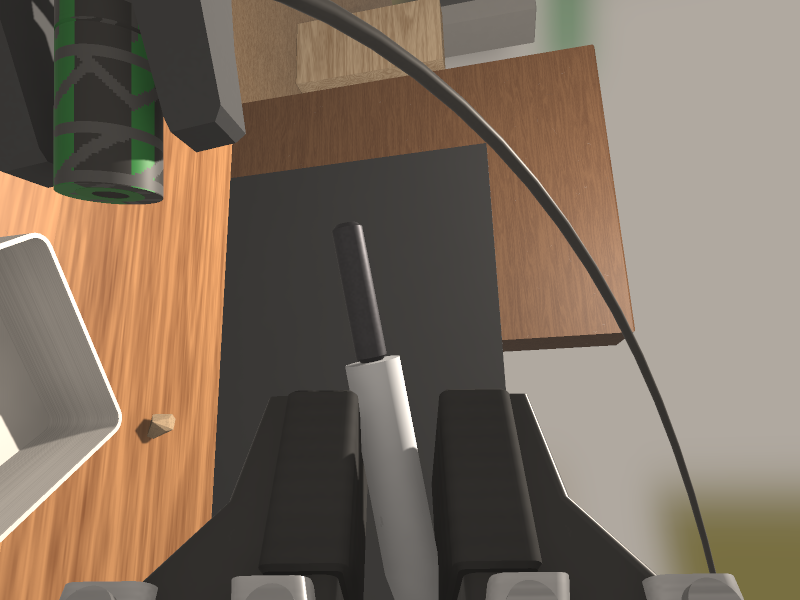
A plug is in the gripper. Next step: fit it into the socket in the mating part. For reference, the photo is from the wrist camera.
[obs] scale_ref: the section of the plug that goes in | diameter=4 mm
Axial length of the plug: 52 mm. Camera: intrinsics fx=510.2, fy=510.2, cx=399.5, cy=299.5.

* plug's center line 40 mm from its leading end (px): (404, 529)
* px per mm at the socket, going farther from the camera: 2.4
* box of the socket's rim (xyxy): [91, 190, 129, 198]
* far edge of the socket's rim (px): (114, 198)
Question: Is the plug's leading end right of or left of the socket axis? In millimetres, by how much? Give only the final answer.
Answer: right, 29 mm
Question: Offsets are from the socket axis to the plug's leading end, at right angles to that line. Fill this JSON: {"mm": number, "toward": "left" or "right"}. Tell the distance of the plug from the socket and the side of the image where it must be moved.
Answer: {"mm": 29, "toward": "left"}
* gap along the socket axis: 4 mm
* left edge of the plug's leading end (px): (335, 225)
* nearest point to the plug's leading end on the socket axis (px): (110, 225)
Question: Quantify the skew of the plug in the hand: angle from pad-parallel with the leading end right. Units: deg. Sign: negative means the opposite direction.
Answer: -10
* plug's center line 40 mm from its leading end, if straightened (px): (348, 536)
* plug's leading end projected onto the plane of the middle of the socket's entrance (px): (345, 194)
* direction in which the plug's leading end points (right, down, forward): [-0.19, -0.98, 0.02]
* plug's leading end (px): (346, 224)
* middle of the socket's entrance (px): (110, 194)
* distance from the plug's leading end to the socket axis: 30 mm
